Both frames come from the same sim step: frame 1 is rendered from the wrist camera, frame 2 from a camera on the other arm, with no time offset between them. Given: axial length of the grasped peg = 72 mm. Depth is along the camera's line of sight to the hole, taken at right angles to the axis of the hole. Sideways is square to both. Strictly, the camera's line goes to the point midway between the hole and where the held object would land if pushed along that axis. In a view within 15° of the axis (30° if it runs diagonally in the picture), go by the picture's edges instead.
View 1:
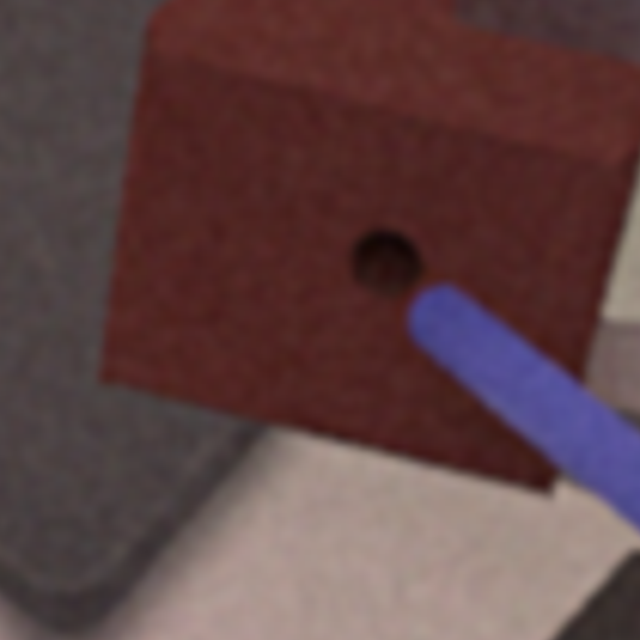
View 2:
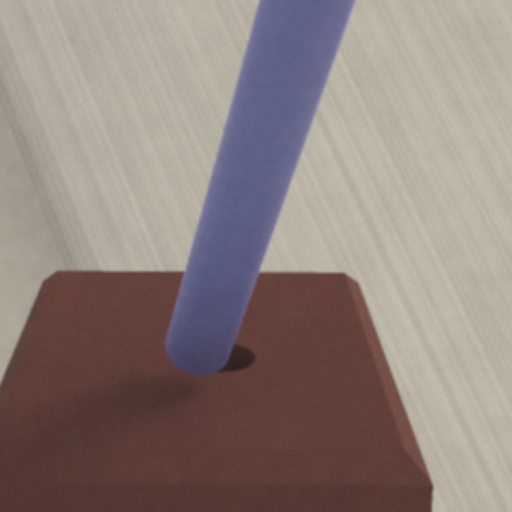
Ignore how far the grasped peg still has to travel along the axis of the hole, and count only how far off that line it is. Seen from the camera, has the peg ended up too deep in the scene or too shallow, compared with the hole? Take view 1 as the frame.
Too deep

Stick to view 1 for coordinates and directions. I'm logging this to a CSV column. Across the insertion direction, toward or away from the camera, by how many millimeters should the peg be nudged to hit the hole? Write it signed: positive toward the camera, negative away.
0.7

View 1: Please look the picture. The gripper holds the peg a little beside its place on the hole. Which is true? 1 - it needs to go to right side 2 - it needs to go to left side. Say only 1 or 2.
2

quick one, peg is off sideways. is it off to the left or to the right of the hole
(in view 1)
to the right

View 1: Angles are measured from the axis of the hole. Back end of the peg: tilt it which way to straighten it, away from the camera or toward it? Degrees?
Away from the camera, 19.4°

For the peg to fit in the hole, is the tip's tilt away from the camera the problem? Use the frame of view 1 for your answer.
Yes

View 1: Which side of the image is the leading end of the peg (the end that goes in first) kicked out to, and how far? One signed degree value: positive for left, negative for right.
28.9°
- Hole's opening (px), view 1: (385, 263)
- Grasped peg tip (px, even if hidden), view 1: (437, 316)
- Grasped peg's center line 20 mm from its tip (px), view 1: (551, 410)
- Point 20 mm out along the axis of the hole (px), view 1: (325, 377)
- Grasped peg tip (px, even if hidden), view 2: (196, 350)
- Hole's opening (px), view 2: (220, 357)
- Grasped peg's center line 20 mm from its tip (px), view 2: (249, 182)
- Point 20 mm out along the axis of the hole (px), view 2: (222, 121)
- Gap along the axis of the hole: 2.8 mm
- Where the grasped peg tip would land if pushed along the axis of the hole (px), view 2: (196, 384)
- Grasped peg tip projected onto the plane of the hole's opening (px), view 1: (444, 301)

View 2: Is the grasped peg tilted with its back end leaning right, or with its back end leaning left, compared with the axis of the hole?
Right

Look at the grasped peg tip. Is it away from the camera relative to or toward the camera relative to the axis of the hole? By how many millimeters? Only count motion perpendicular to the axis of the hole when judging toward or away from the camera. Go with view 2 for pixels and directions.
5.2 mm toward

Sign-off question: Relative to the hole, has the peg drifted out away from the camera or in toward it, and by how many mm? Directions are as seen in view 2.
In toward the camera, 5.2 mm
